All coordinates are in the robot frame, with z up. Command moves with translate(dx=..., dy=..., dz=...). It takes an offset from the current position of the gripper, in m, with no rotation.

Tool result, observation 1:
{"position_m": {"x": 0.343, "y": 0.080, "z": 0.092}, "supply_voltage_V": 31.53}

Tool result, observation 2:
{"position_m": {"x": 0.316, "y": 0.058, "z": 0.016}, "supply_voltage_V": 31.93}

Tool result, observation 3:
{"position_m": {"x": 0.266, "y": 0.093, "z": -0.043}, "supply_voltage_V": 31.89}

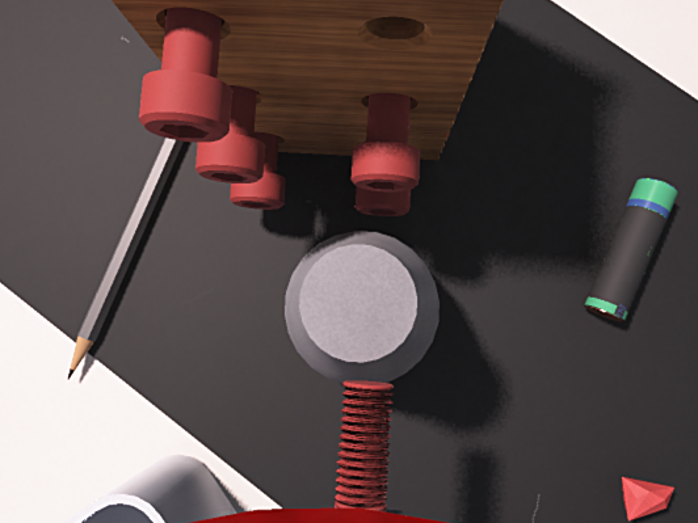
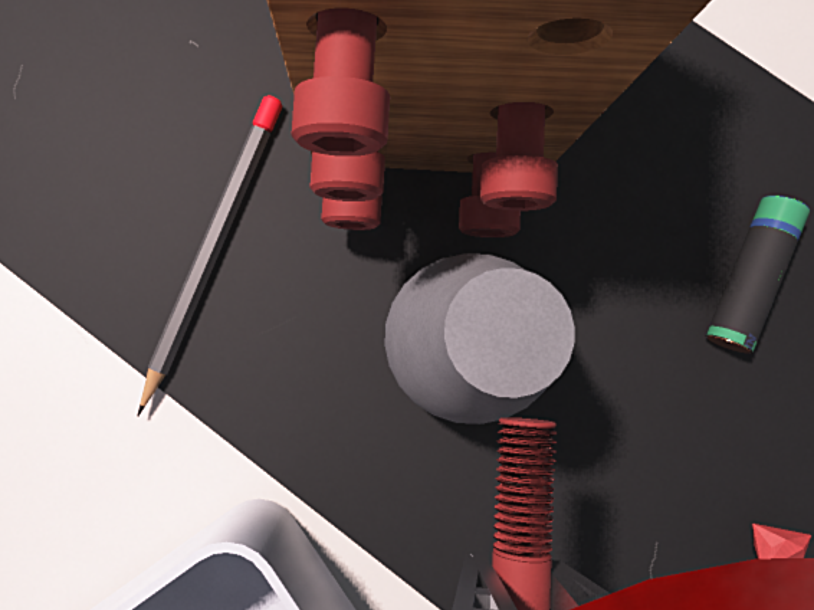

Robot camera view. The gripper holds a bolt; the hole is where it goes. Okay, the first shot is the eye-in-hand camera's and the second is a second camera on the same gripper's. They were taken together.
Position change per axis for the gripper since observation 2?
{"x": -0.050, "y": 0.035, "z": -0.059}
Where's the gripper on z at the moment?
-0.043
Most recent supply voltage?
31.89 V
